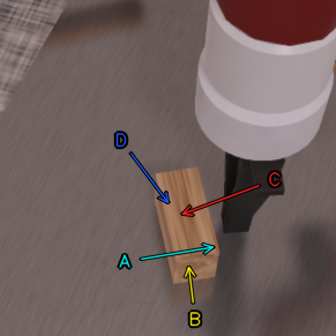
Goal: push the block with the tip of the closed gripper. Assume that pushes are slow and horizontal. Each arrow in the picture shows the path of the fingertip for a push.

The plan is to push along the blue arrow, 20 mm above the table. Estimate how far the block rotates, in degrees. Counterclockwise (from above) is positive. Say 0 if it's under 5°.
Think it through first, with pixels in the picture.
The push goes from [130, 153] to [167, 202].
In the picture, it goes mostly down.
The center of mass is at [185, 225].
The push's line passes through the center of mass.
Pushing down, through the center of mass, slides it with almost no turn.
Answer: 0
